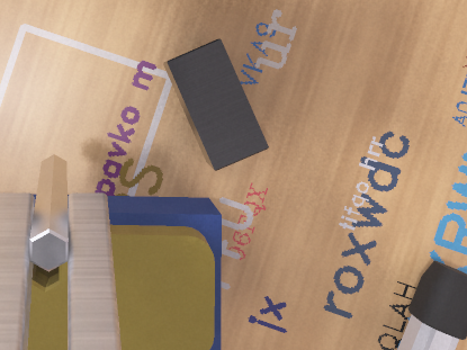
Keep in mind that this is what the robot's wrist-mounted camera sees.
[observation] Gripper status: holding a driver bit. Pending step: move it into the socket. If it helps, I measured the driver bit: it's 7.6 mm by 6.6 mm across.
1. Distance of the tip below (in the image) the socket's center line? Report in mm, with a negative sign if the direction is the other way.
-27.8
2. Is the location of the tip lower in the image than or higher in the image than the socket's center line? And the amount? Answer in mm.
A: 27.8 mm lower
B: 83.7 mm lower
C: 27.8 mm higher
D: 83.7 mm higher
C
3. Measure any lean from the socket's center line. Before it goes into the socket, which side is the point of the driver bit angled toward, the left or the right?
It's angled toward the left.
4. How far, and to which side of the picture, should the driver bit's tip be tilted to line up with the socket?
5° to the right
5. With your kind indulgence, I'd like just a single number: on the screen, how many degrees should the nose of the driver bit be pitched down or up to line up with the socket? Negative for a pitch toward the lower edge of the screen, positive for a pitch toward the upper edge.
-6°
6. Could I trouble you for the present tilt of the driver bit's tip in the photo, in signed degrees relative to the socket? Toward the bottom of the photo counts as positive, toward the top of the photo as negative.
-6°
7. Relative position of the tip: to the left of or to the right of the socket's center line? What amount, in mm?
2.5 mm right
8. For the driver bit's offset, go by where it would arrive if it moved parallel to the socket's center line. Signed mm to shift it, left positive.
2.5 mm
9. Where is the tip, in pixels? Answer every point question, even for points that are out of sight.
x=54, y=168
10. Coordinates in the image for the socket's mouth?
x=45, y=273
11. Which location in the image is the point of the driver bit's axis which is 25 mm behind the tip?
x=52, y=196
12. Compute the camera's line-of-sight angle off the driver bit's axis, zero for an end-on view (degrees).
14
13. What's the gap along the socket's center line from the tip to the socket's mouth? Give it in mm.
2.3 mm
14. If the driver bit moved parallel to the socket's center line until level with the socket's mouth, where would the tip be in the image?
x=55, y=166
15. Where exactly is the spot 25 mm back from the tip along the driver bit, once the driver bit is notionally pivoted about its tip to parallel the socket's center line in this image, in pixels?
x=41, y=184
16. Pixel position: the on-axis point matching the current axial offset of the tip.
x=44, y=275
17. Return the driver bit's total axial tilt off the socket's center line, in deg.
8
